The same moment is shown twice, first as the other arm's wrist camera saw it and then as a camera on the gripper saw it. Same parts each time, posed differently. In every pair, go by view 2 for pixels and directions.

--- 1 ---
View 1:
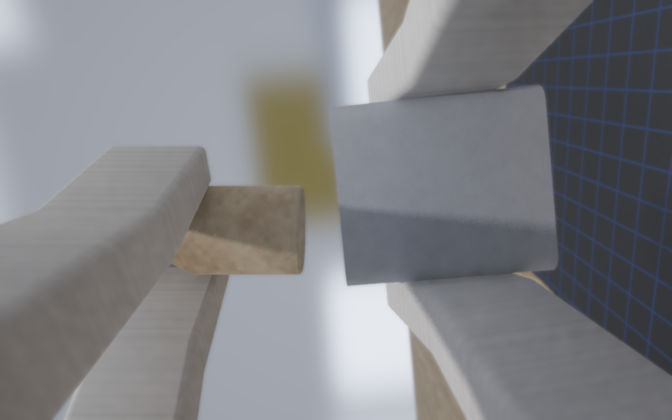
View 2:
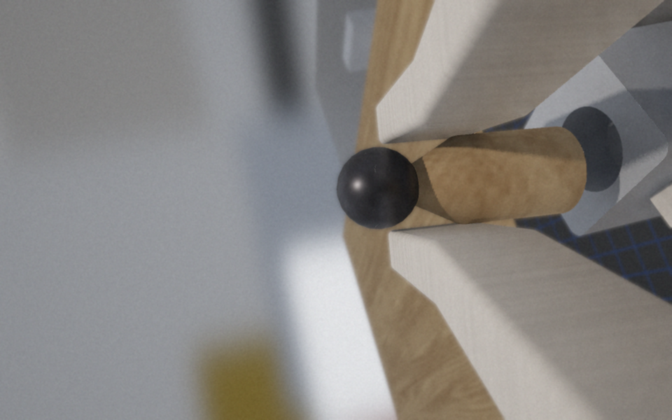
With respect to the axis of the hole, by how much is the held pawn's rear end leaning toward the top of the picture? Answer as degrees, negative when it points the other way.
+7
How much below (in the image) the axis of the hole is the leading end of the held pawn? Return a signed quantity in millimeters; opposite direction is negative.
+3.0
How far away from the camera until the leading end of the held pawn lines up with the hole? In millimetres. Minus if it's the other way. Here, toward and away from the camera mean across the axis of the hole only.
+1.3
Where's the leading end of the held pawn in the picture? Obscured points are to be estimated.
[557, 170]
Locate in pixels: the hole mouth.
[588, 149]
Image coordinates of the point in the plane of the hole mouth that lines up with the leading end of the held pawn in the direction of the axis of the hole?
[595, 161]

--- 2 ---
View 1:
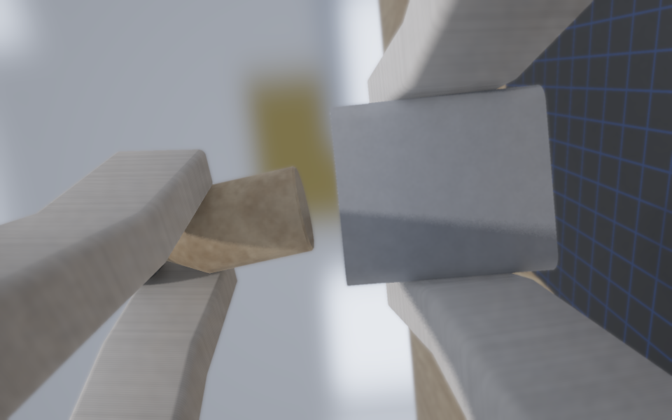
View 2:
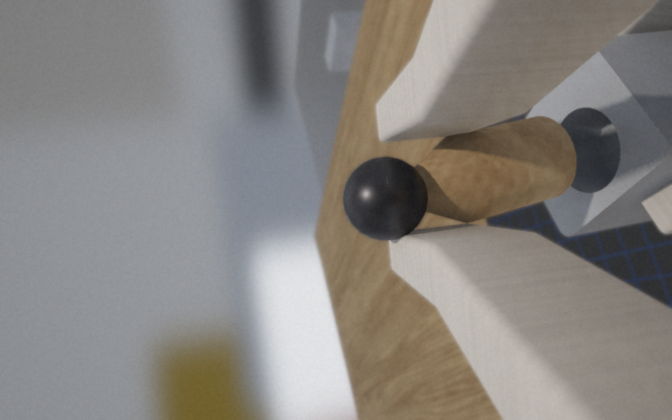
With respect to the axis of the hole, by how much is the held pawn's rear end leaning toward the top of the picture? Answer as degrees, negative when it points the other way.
-5
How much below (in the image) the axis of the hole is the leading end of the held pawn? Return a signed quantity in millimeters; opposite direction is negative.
0.0
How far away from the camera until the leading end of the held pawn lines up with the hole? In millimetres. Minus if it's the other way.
-2.9
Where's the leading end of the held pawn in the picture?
[543, 157]
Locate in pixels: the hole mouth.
[584, 150]
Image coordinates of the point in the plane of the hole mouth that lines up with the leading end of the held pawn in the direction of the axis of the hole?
[575, 152]

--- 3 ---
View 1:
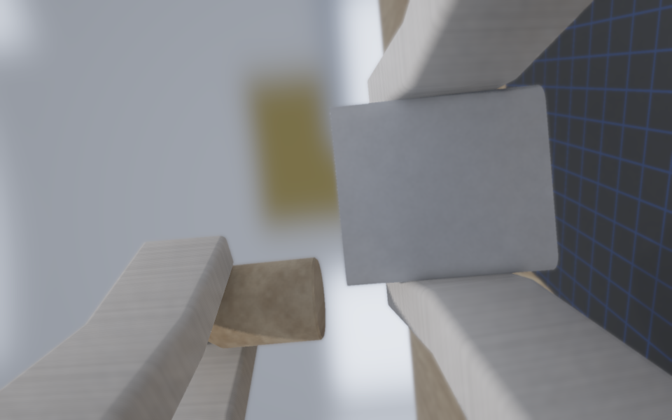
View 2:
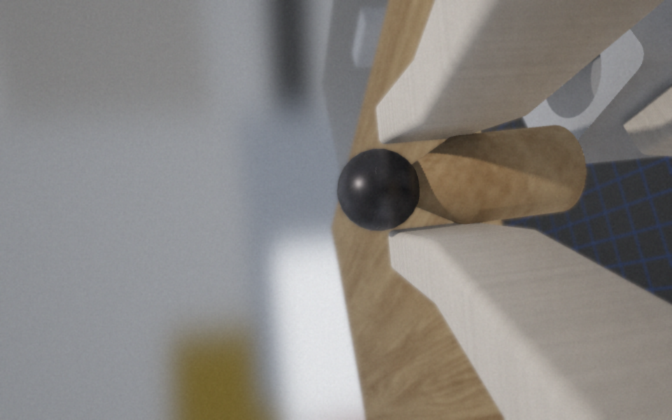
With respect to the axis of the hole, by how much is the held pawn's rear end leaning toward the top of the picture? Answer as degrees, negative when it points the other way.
-1
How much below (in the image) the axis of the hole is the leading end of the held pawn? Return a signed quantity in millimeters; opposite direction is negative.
+21.2
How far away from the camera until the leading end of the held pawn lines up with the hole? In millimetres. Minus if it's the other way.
+6.4
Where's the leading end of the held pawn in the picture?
[556, 168]
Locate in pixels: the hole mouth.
[569, 75]
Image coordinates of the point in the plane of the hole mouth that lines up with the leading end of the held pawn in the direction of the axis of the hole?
[588, 165]

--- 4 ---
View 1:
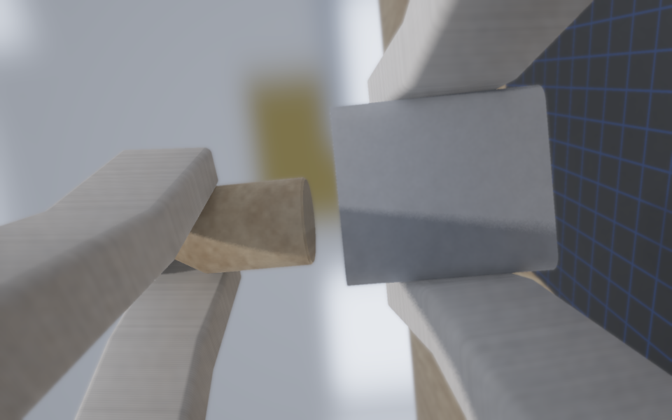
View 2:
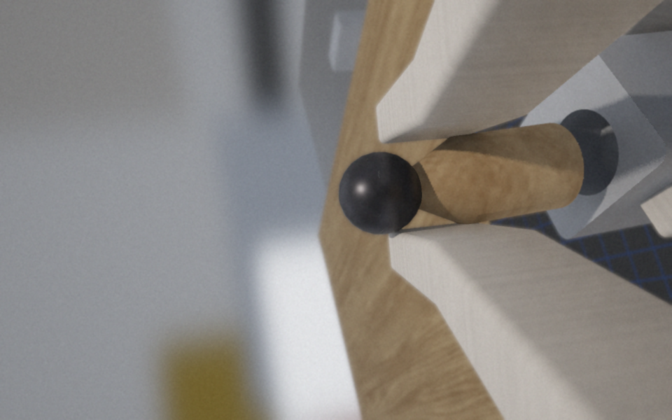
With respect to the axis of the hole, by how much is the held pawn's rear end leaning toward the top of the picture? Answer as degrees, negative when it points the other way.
0
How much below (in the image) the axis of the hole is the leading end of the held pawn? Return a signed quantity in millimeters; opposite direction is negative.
+1.9
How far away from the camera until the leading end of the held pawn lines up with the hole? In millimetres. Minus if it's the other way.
-0.4
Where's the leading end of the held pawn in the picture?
[553, 165]
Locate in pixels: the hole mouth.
[582, 153]
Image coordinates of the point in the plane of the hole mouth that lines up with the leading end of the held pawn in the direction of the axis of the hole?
[582, 161]

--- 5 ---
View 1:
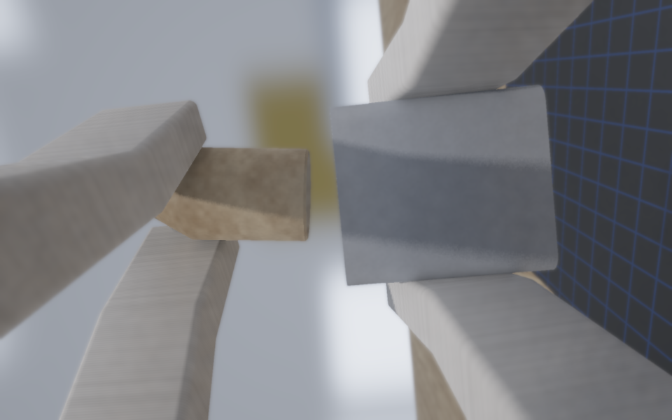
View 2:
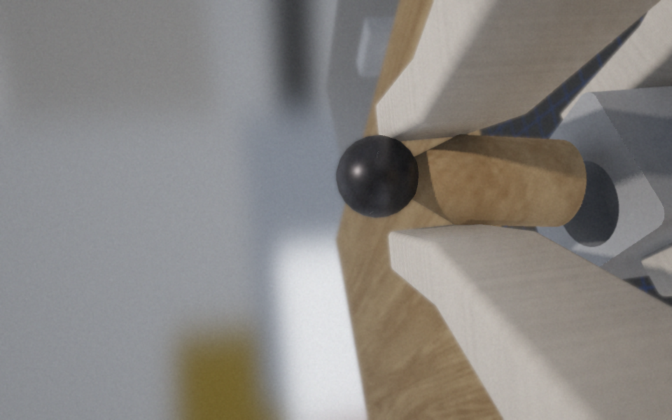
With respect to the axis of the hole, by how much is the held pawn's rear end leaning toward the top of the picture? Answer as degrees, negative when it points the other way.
+7
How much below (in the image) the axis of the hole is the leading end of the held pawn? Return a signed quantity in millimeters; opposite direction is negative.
-5.3
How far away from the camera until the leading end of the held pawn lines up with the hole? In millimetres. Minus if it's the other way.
+0.9
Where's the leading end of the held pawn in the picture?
[557, 183]
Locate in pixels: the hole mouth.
[585, 203]
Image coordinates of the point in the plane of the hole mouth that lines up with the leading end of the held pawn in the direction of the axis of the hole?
[585, 180]

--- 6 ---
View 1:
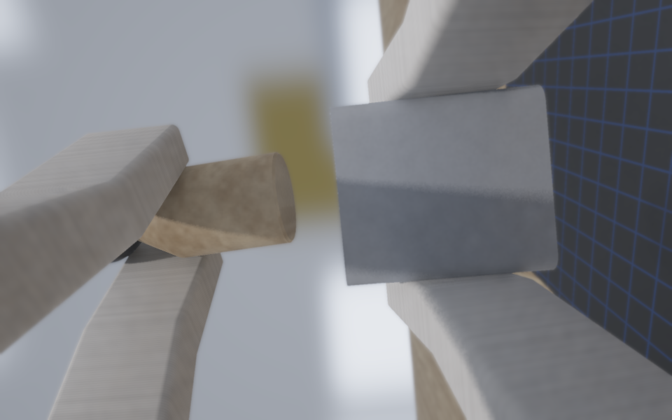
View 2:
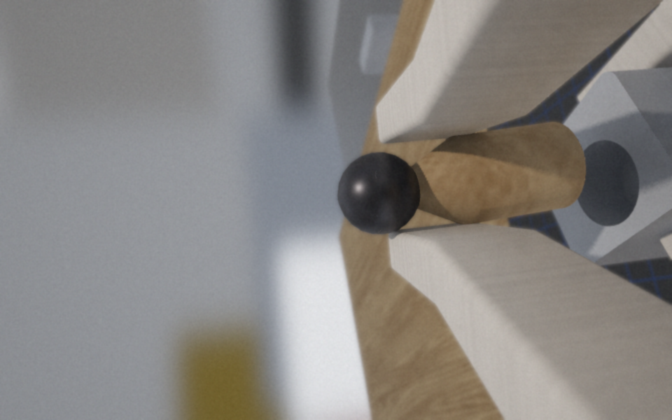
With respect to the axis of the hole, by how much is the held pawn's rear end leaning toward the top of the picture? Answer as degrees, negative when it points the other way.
-3
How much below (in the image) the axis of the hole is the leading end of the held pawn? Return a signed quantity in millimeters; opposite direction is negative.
-5.3
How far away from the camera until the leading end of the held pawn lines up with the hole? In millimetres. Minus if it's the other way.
+0.5
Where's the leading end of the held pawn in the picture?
[556, 165]
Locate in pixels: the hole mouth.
[603, 183]
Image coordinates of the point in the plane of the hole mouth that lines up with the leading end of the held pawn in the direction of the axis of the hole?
[603, 160]
